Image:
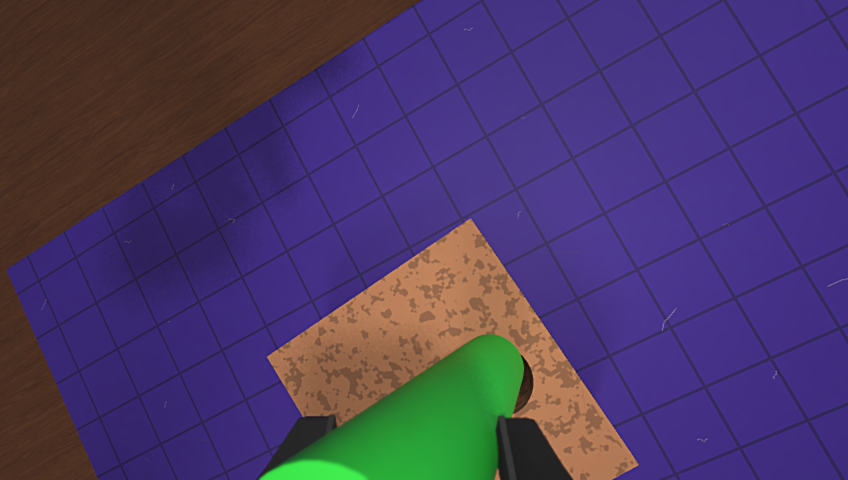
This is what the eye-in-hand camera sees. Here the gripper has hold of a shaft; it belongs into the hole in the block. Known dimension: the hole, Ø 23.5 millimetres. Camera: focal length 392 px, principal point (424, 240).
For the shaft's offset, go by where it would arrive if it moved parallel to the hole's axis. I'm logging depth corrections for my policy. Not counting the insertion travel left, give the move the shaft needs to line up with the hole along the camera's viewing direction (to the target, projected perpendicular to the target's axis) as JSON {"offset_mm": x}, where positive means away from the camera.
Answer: {"offset_mm": 5.1}
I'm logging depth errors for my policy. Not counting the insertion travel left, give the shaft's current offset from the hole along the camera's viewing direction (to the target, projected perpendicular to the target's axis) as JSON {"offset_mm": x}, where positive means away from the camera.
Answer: {"offset_mm": -5.1}
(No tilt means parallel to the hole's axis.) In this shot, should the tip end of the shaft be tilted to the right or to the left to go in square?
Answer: It should be tilted to the left.
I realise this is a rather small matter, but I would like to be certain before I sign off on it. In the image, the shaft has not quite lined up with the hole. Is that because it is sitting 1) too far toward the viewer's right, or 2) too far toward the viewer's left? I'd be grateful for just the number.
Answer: 2
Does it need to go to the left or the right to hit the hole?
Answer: right
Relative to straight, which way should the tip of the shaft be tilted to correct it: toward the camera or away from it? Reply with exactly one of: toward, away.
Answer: toward
